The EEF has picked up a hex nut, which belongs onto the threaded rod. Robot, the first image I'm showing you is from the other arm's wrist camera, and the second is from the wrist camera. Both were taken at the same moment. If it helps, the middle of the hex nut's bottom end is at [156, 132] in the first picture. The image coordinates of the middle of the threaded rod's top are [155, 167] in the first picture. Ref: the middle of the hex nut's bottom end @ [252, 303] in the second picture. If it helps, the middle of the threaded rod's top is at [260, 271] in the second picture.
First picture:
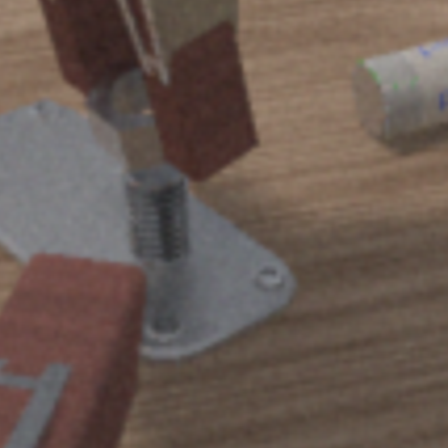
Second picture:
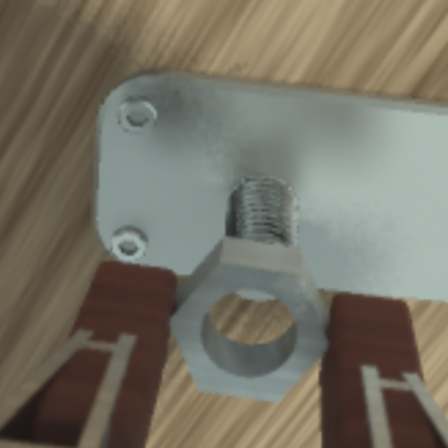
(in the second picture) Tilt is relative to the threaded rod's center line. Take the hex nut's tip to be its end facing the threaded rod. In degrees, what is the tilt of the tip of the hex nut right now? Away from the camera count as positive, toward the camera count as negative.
+12°

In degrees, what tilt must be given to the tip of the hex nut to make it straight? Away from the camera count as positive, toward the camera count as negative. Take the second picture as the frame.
-12°
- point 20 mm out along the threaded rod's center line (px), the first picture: [148, 55]
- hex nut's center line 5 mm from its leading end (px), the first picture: [149, 108]
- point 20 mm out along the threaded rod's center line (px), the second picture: [255, 374]
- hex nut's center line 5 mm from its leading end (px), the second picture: [250, 321]
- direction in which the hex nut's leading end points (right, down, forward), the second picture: [-0.01, -0.31, 0.95]
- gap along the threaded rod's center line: 6.8 mm
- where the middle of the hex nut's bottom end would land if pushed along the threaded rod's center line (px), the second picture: [253, 270]
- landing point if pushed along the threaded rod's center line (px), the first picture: [158, 169]

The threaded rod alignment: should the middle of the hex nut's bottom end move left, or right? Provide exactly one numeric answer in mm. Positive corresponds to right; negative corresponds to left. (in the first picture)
-0.4

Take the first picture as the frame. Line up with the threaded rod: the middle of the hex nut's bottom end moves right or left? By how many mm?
left, 0.4 mm
